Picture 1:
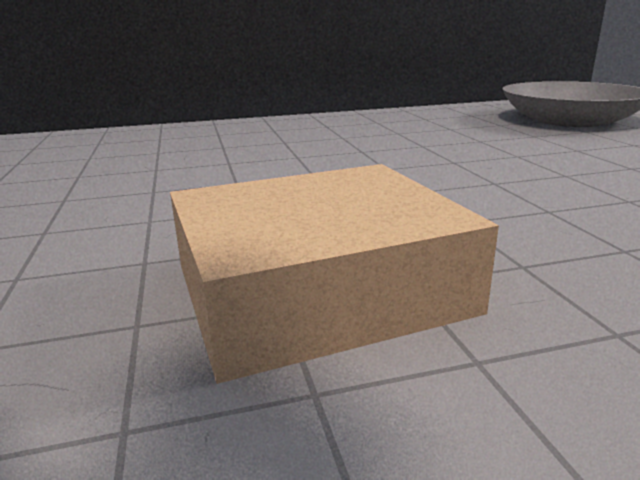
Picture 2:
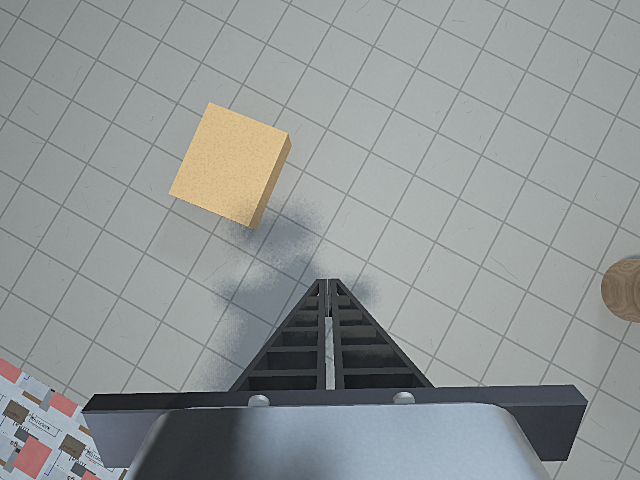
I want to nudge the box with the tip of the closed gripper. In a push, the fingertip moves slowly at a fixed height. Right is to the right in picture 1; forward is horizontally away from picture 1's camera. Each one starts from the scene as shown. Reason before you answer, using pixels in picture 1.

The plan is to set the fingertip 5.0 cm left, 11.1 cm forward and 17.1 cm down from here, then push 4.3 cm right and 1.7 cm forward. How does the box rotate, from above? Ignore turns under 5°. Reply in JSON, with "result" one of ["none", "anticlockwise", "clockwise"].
Center of mass: (318, 249)
Path: (136, 304) to (268, 278)
The line of the push goes through the center of mass.
That leaves almost no lever to turn it.
Answer: {"result": "none"}

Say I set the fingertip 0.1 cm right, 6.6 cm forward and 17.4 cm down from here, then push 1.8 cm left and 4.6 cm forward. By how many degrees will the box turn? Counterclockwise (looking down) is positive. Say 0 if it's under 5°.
Center of mass: (318, 249)
Path: (279, 404) to (236, 308)
Looking along the push, its line passes 3.4 cm left of the center of mass.
Pushing on the left turns it clockwise.
Answer: -25

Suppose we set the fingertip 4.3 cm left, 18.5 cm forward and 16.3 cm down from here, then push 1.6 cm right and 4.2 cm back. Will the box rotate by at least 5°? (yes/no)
Center of mass: (318, 249)
Path: (202, 204) to (221, 241)
Looking along the push, its line passes 3.1 cm right of the center of mass.
Pushing on the right turns it counterclockwise.
Answer: yes

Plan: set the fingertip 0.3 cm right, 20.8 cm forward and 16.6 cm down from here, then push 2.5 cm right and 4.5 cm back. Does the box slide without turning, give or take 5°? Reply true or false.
Center of mass: (318, 249)
Path: (304, 194) to (360, 227)
Looking along the push, its line passes 2.9 cm left of the center of mass.
Pushing on the left turns it clockwise.
Answer: false
